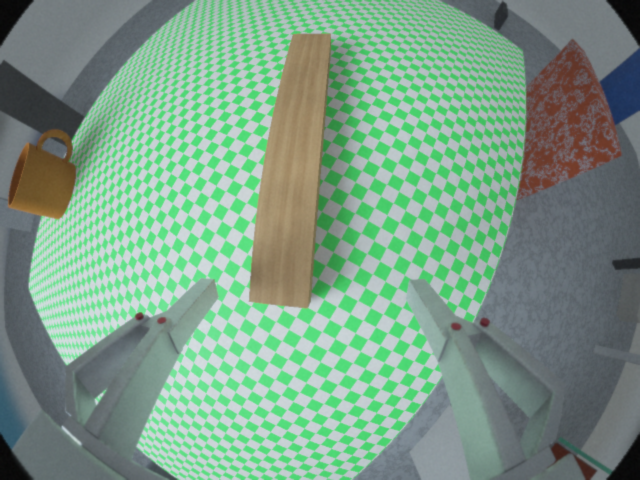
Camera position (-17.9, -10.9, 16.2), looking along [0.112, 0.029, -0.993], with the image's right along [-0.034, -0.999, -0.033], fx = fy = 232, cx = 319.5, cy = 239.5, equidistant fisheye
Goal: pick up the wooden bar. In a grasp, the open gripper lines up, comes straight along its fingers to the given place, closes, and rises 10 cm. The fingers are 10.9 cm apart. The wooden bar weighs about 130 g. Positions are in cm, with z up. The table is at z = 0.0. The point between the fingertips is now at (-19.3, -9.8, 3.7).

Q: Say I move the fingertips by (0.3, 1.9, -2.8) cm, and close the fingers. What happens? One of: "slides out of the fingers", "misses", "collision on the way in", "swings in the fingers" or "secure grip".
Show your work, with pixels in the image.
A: Open fingertips: (211, 280) and (365, 282)
Their height above the table: 0.9 cm
Way in: clear.
The fingers overlap it by 2.0 cm from their tips.
Width at the pads: 3.7 cm
Once gripped, the pads press on it head-on.
Weight: about 130 g
Center of mass: (298, 134)
The pads can hold that.
Answer: secure grip

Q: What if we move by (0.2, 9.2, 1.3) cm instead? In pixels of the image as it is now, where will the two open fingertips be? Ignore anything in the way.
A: (106, 279) and (234, 294)

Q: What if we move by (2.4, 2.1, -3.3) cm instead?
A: (212, 252) and (361, 252)

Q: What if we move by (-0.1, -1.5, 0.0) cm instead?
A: (240, 291) and (431, 289)

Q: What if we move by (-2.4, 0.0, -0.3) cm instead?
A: (221, 327) and (405, 330)

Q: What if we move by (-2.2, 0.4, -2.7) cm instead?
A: (230, 315) and (388, 318)
